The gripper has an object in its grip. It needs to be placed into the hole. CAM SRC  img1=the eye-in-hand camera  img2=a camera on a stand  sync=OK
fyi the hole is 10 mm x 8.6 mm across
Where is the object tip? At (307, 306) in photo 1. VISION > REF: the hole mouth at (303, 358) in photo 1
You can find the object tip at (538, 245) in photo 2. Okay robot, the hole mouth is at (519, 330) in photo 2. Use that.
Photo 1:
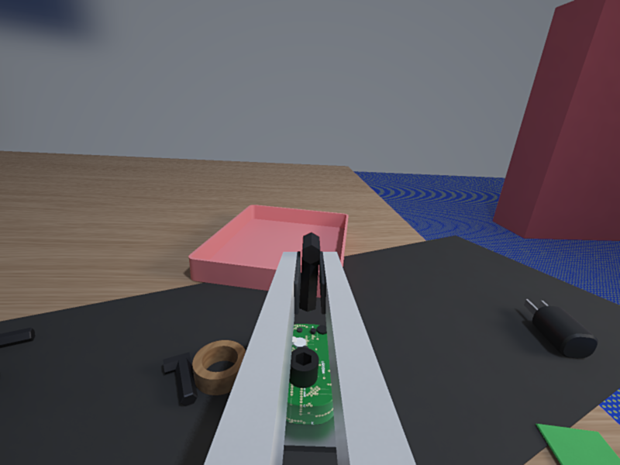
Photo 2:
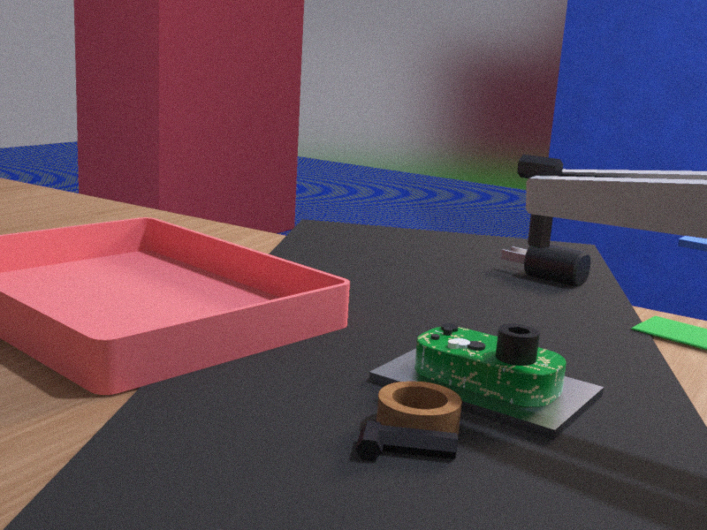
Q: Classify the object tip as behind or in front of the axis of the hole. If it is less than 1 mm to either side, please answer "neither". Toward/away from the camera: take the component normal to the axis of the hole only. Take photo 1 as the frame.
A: In front
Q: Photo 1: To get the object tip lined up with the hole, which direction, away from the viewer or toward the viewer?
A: Away
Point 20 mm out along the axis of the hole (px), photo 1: (305, 329)
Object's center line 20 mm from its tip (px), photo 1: (309, 270)
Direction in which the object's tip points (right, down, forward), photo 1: [-0.06, 0.93, 0.37]
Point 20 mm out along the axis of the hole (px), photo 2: (524, 284)
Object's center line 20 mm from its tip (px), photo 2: (544, 196)
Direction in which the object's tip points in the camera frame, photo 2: [-0.06, 0.96, 0.26]
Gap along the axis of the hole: 37 mm
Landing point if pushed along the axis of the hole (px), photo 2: (527, 332)
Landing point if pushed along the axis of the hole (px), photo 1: (303, 364)
